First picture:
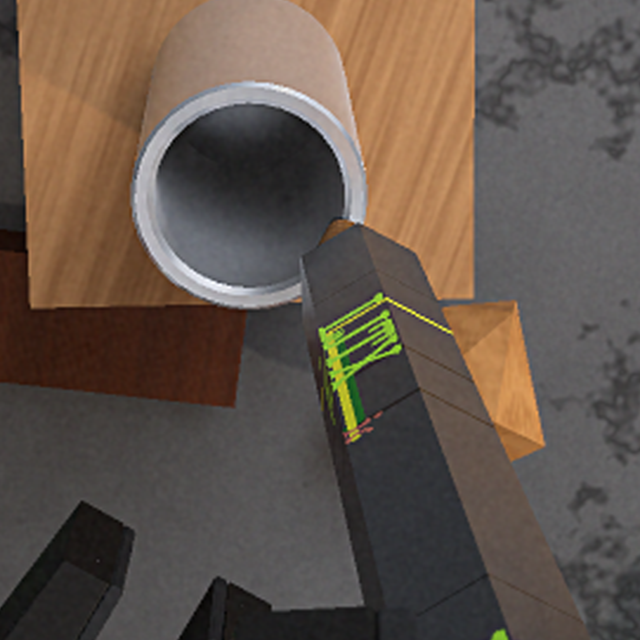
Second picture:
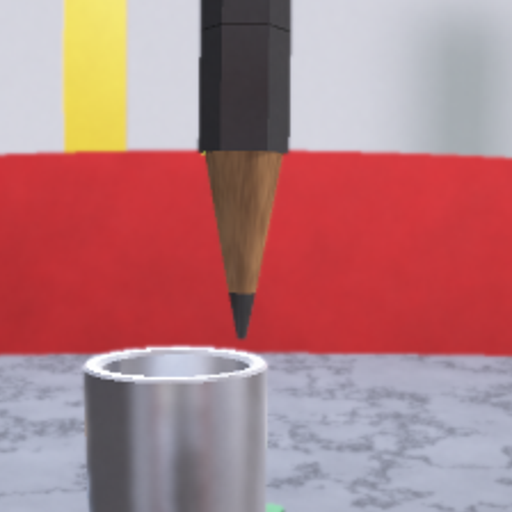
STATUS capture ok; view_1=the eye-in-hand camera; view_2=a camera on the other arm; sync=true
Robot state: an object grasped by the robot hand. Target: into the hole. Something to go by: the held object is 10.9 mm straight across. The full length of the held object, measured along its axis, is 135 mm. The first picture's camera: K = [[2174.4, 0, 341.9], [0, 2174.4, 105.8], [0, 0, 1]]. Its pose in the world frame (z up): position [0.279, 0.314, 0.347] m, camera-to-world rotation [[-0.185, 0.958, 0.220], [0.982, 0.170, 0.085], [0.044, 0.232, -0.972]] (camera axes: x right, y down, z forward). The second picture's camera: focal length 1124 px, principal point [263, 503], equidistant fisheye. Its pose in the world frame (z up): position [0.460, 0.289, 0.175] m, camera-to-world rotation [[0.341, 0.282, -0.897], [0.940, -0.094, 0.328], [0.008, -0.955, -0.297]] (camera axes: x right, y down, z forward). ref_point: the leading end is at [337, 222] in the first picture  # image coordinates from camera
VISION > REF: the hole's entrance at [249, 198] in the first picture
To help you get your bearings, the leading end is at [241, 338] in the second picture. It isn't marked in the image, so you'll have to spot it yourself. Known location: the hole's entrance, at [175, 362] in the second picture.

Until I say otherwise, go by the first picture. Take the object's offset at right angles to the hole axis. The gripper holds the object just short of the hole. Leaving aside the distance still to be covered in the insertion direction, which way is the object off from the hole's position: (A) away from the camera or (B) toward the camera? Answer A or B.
A
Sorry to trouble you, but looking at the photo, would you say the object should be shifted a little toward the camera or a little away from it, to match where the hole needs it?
toward
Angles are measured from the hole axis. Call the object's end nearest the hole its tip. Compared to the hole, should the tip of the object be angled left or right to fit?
Right.
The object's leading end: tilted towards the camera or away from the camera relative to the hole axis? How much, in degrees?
Away, 2.7°
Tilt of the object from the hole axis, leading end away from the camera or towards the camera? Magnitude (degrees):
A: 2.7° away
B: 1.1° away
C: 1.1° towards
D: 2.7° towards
A
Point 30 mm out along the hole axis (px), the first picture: [250, 301]
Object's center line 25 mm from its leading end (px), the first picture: [361, 295]
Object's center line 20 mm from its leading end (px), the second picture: [243, 173]
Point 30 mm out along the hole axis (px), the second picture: [174, 109]
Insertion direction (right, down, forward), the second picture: [-0.01, 0.95, 0.30]
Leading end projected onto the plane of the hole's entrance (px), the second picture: [241, 358]
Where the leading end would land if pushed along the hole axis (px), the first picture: [336, 214]
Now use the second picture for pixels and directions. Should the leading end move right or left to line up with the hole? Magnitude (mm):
Left, 8.0 mm
